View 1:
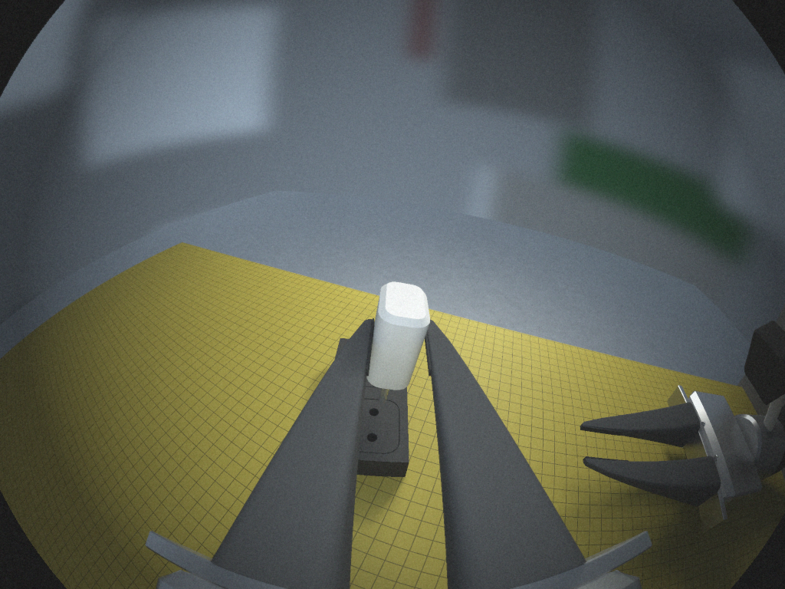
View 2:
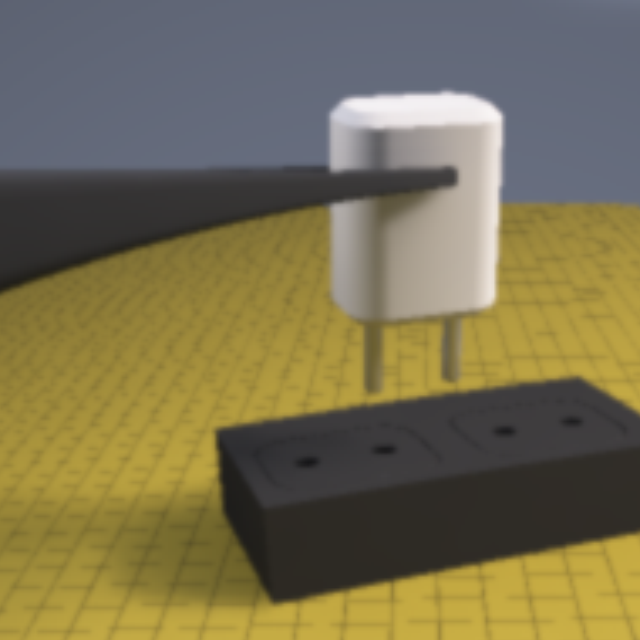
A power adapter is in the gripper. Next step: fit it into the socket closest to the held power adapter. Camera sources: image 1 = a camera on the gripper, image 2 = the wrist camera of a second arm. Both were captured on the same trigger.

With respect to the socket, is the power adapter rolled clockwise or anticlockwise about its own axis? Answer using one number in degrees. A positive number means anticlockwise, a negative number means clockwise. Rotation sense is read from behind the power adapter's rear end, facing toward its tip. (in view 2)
0
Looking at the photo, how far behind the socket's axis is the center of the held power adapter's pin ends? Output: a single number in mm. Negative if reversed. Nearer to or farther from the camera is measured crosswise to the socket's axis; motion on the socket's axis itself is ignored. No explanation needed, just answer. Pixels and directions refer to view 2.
0
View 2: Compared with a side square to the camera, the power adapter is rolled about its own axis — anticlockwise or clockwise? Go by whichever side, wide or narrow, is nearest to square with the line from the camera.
Anticlockwise
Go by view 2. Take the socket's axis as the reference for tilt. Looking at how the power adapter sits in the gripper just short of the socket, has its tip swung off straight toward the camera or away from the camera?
Its tip has swung 7° away from the camera.
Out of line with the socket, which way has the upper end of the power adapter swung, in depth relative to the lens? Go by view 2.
Toward the lens
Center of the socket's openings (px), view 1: [372, 424]
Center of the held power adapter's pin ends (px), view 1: [382, 389]
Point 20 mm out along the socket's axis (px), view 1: [373, 405]
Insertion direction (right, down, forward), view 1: [-0.08, 0.86, 0.51]
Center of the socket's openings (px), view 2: [345, 455]
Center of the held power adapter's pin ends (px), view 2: [412, 384]
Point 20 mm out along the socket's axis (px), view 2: [341, 374]
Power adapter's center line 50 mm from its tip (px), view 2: [415, 173]
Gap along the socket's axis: 17 mm
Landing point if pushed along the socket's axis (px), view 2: [413, 452]
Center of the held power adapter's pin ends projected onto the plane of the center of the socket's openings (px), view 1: [381, 405]
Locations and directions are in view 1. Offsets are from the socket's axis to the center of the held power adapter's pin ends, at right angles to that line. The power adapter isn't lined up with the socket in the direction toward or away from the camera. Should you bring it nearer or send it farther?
Nearer
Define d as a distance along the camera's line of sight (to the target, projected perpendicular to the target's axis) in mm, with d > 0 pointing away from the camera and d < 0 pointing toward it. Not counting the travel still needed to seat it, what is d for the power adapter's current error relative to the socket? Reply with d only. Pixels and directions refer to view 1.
15
